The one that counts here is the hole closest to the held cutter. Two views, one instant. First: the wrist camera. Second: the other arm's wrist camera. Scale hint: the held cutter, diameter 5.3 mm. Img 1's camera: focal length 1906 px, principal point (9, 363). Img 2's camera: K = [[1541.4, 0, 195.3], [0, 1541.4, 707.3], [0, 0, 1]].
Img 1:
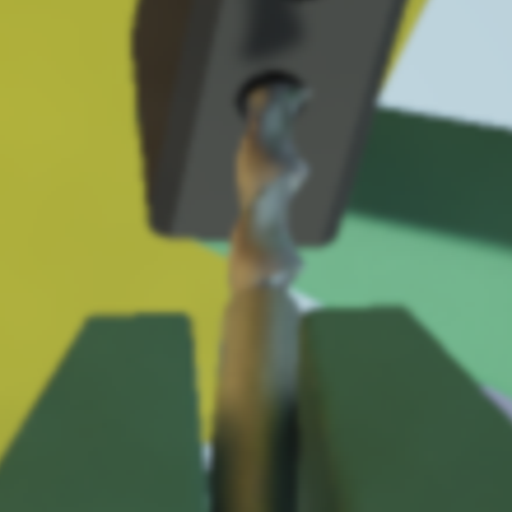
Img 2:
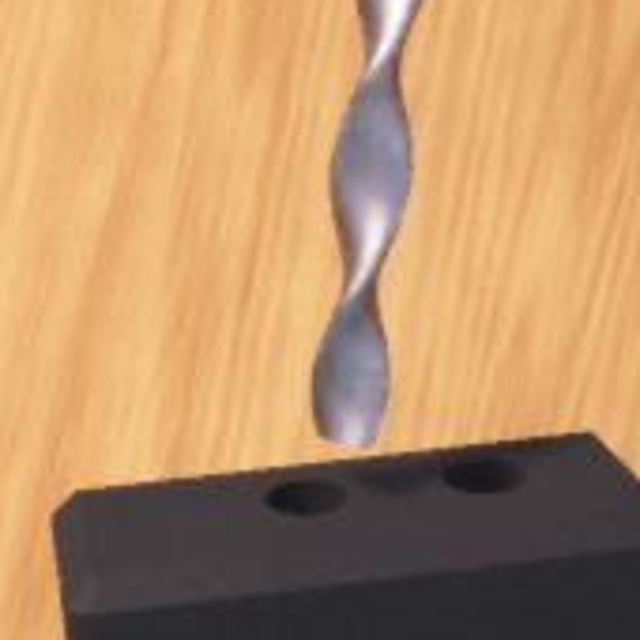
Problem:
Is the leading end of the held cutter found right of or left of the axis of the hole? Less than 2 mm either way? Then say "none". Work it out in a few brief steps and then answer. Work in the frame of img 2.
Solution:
Leading end at (344, 440), hole at (306, 497)
Gap along the axis ≈ 3.6 mm
Pushed straight in, it lands at (344, 489)
Its miss has a component of 38.5 px right
Scale that way ≈ 14.66 px/mm
Offset = 38.5 / 14.66 = 2.6 mm
=> right
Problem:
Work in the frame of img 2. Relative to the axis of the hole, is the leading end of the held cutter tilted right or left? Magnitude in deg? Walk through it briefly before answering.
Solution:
Leading end at (344, 440)
20 mm back along its center line: (375, 123)
If it were straight, that would be at (340, 130)
The difference has a component of 37.0 px right
At about 16.3 px/mm, that's 37.0 / 16.3 = 2.3 mm
Its tail end leans asin(2.3 / 20) = 7° that way, so its leading end points left
=> left, 7°
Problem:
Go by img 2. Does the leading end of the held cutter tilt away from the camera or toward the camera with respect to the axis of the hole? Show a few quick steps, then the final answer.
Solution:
If it were straight, the held cutter would be seen about 68° from end-on
It's seen about 80° from end-on
Its tail end leans 80 - 68 = 12° away from the camera, so its leading end points toward the camera
=> toward
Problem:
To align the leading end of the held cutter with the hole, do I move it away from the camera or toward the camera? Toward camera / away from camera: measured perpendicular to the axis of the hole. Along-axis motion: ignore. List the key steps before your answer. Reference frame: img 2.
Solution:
Img 2: leading end at (344, 440), hole at (306, 497)
Img 1: leading end at (277, 97), hole at (271, 99)
Let g be the gap along the axis, d the offset away from img 2's camera, and s the offset to the right in img 2
s ≈ 2.6 mm
In img 2 it looks 3.7 mm out along the axis: 0.91 g + 0.41 d - 0.01 s = 3.7
In img 1 it looks 0.5 mm across the axis (right is positive): -0.85 d + 0.53 s = 0.5
Solving: g = 3.6 mm, d = 1.0 mm
=> toward
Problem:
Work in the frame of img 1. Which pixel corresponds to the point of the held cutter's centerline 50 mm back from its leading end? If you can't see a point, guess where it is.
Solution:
(252, 483)
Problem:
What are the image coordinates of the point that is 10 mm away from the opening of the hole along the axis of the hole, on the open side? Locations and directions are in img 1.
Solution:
(284, 176)
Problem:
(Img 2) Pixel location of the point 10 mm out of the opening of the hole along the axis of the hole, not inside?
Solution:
(302, 355)
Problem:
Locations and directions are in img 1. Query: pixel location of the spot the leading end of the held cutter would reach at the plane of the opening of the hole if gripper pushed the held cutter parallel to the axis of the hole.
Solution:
(272, 71)
